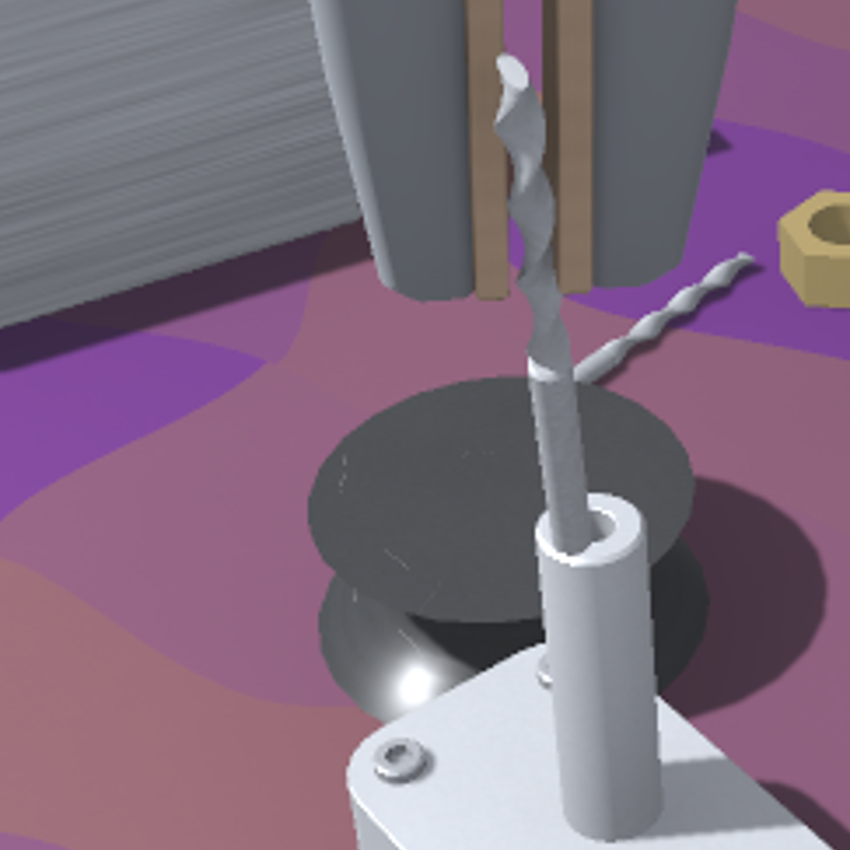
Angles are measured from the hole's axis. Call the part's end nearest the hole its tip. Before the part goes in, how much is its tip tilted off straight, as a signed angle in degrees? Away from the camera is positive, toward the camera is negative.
+19°
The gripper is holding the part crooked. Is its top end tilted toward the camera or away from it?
toward
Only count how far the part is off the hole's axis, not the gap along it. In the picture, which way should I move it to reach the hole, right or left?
right
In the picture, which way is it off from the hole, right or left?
left
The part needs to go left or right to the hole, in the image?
Right
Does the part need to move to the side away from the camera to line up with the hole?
Yes
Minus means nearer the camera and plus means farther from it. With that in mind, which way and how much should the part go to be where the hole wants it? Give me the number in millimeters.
+13.3 mm
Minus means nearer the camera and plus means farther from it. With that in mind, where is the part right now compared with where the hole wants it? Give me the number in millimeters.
-13.3 mm
